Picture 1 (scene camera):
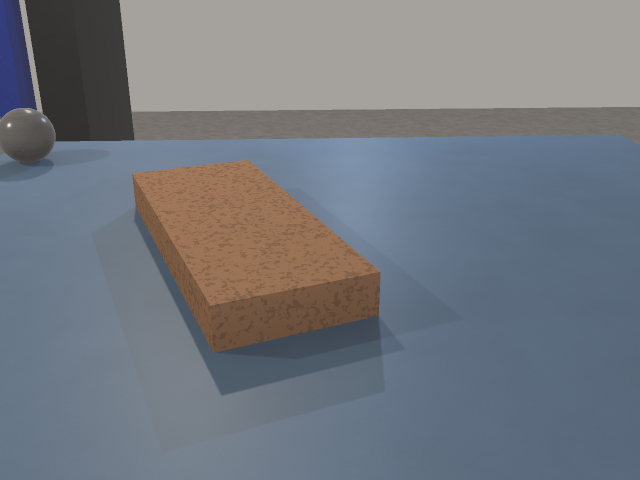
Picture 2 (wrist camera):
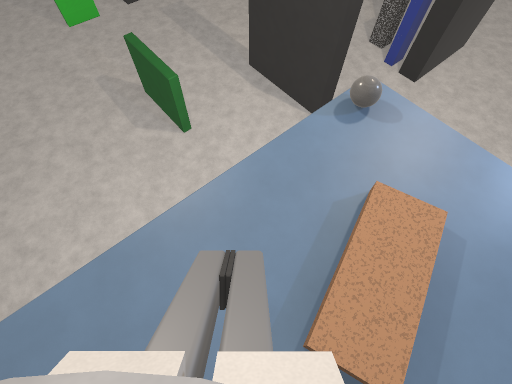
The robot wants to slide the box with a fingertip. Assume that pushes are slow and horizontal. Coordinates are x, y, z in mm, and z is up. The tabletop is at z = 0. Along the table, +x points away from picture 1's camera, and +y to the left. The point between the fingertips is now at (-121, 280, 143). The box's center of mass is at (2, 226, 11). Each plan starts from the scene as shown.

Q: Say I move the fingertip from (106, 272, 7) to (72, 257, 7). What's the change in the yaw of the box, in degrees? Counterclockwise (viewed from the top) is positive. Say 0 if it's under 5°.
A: 0

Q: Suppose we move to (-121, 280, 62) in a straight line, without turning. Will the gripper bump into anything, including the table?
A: No.

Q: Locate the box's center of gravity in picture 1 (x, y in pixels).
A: (235, 232)

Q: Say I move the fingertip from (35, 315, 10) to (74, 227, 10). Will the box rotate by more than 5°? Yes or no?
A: Yes

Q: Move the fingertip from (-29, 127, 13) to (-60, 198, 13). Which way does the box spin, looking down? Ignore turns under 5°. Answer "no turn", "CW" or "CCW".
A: CW

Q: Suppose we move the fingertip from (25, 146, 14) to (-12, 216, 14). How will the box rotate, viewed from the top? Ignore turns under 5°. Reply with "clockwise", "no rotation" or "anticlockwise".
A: clockwise

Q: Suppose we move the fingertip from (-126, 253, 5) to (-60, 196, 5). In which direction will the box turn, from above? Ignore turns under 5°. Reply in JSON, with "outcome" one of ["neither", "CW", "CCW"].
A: {"outcome": "CCW"}

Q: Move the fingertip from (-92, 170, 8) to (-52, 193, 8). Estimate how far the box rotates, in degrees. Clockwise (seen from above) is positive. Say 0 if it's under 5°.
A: 0

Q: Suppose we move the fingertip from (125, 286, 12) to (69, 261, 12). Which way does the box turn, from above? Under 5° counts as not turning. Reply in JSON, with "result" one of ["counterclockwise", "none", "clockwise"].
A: {"result": "none"}

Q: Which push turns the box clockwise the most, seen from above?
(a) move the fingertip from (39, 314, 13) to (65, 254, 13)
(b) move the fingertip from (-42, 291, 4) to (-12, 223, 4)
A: (a)

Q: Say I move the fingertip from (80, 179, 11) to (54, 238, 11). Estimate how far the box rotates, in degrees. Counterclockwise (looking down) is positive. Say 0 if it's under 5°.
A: 20

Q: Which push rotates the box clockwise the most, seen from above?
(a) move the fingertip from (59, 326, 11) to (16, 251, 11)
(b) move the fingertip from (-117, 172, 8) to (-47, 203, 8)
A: (a)
